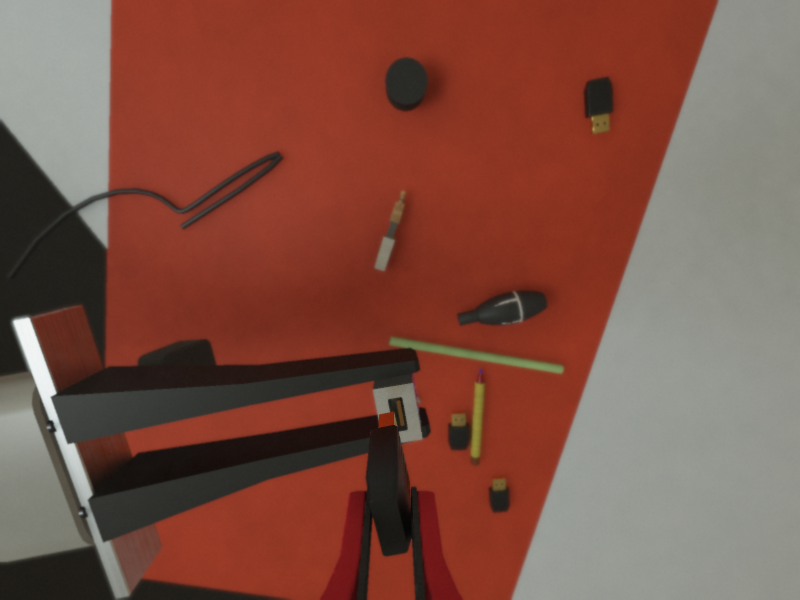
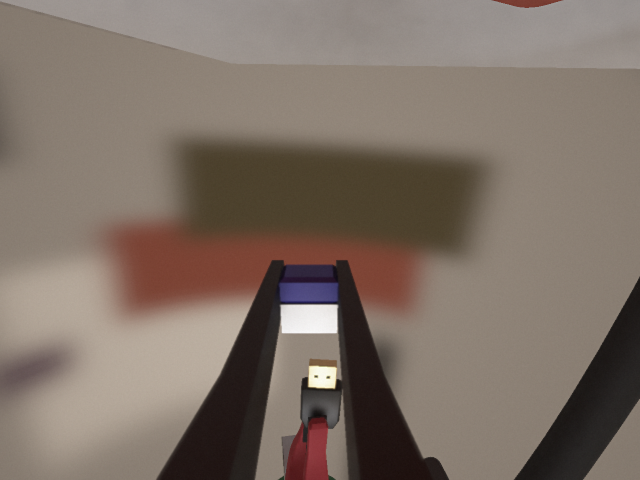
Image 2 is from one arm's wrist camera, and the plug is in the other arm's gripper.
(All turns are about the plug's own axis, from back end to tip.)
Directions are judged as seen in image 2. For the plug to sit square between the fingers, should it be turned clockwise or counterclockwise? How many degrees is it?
Counterclockwise, 12 degrees
